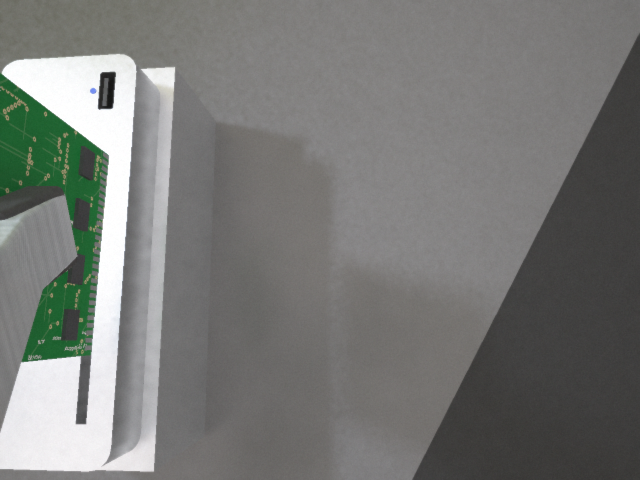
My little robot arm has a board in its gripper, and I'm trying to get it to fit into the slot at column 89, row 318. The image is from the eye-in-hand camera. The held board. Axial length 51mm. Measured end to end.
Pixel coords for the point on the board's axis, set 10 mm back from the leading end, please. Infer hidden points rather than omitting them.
[79, 245]
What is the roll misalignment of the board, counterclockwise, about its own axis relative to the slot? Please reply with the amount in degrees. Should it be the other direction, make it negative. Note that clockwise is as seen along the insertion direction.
-1
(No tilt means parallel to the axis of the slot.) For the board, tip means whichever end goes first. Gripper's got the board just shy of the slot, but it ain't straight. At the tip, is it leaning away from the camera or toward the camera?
Away
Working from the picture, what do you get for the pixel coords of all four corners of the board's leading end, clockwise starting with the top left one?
[104, 158], [109, 158], [91, 351], [86, 351]
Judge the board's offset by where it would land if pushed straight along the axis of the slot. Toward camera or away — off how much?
2.9 mm toward the camera.
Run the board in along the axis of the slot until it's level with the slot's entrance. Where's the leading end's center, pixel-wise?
[111, 254]
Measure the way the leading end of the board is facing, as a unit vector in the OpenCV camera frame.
[0.04, 0.18, 0.98]
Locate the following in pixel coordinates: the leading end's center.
[98, 251]
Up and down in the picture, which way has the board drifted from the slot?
Up
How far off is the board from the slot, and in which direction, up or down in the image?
19.3 mm up
